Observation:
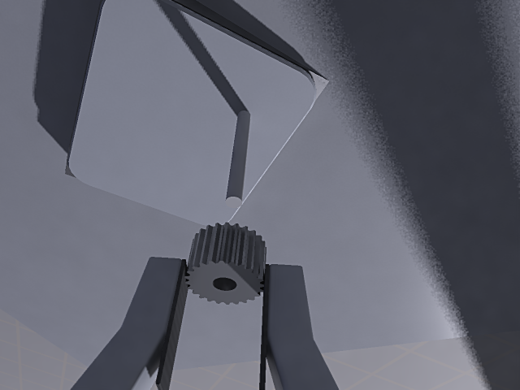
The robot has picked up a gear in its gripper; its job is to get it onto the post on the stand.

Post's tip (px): (233, 202)
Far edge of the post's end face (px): (233, 208)
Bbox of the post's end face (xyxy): [225, 196, 242, 208]
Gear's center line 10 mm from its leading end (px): (225, 276)
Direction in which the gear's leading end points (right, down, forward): [0.05, -0.71, 0.70]
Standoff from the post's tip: 1.33 cm
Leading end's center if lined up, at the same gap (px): (229, 237)
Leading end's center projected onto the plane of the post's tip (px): (233, 212)

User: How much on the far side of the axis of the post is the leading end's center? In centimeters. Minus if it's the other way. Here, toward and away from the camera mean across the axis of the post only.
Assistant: +0.44
